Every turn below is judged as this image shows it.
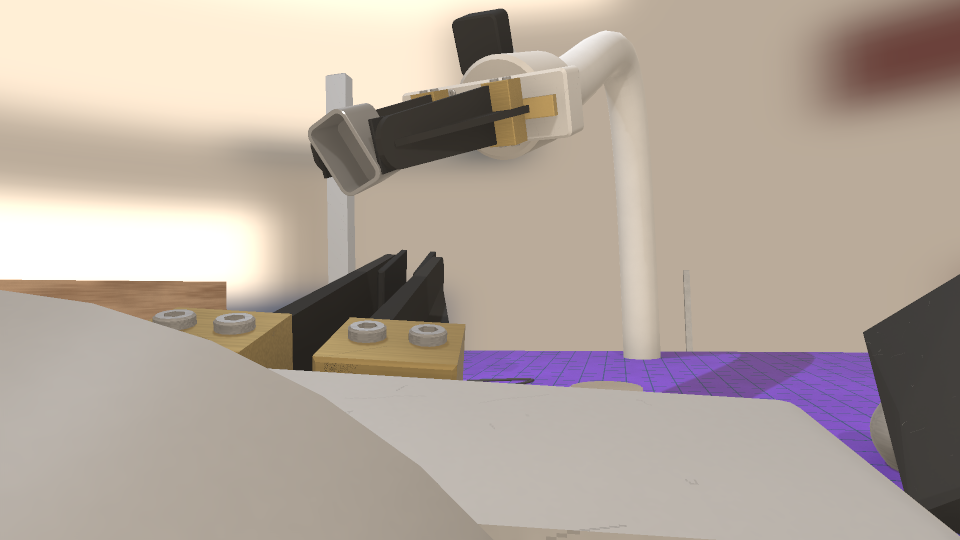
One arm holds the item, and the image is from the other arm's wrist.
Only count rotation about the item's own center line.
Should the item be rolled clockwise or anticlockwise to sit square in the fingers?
Clockwise
